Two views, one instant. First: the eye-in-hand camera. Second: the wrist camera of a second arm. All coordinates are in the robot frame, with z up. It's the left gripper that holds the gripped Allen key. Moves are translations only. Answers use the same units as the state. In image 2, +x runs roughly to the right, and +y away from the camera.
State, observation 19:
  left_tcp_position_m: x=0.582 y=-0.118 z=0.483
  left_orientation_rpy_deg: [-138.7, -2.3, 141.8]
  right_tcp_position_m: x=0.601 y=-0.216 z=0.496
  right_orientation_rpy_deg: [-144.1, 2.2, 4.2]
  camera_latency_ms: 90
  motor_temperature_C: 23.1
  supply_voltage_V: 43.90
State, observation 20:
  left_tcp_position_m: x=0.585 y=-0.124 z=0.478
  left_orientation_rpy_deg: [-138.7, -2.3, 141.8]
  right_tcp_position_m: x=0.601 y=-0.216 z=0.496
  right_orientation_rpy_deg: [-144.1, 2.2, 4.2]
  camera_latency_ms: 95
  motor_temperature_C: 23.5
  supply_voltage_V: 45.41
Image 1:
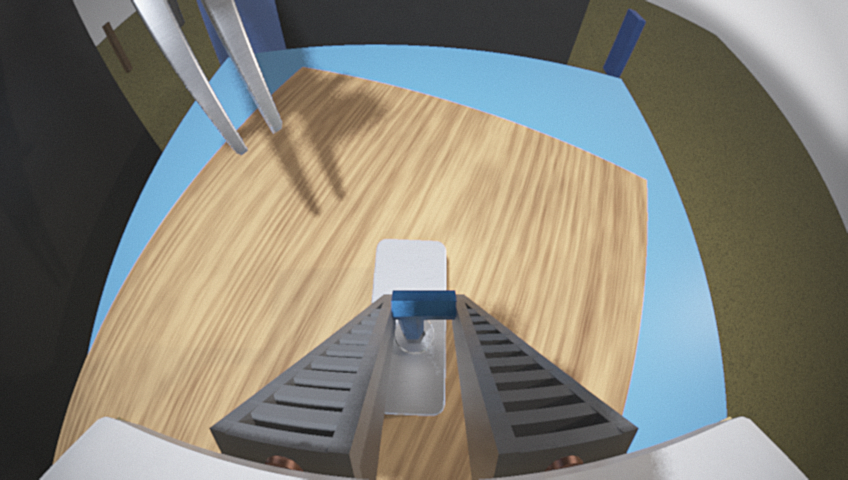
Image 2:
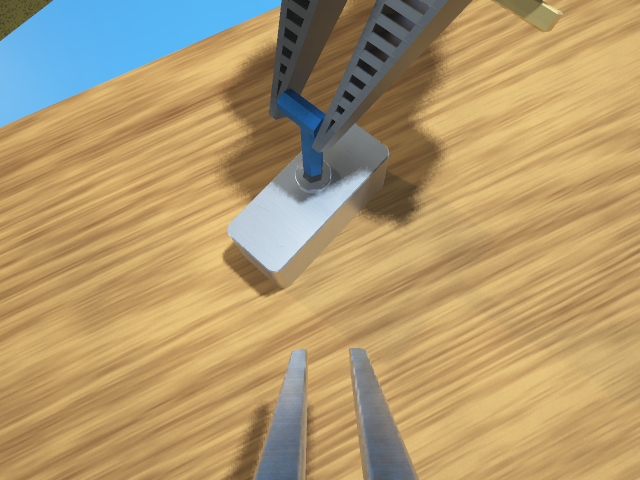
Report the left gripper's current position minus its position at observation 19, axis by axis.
x=0.003 y=-0.006 z=-0.005

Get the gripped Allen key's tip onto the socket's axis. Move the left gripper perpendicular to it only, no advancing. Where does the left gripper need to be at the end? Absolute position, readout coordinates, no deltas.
x=0.584 y=-0.124 z=0.478
